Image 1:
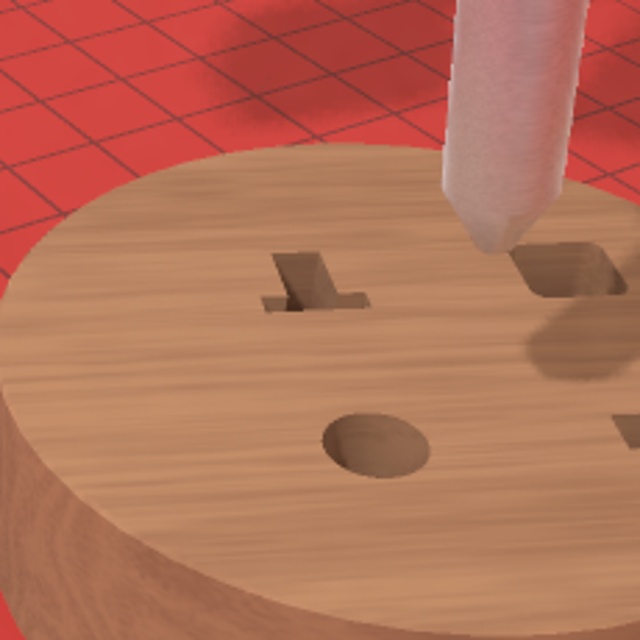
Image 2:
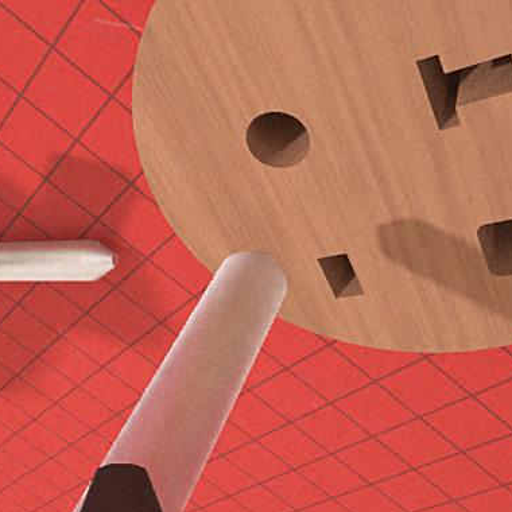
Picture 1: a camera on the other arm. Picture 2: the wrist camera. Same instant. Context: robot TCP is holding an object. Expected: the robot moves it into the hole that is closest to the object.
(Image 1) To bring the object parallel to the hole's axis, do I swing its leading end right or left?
Left

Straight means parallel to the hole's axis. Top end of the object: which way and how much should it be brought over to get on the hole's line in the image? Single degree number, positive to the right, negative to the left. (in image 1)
6.2°

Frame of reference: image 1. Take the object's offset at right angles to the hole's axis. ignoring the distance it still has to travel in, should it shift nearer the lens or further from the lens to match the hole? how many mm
nearer the lens, 3.9 mm

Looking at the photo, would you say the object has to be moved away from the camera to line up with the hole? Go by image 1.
No

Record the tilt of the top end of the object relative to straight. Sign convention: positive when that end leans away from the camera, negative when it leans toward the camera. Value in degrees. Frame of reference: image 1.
-2.7°

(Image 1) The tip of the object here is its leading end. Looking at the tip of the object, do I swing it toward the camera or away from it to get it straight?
Toward

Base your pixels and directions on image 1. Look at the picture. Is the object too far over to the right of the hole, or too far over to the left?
right
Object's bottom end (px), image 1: [494, 244]
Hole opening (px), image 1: [376, 444]
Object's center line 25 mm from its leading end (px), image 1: [519, 28]
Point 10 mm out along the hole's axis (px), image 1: [390, 376]
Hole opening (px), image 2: [277, 140]
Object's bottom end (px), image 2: [264, 258]
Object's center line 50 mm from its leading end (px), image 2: [161, 450]
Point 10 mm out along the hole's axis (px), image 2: [265, 168]
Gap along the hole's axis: 26.8 mm
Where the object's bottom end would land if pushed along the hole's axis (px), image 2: [296, 176]
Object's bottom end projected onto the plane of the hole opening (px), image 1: [447, 438]

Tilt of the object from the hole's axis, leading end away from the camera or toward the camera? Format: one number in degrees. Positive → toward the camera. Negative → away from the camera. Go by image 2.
-5.1

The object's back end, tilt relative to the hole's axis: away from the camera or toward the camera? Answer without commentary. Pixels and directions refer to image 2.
Toward
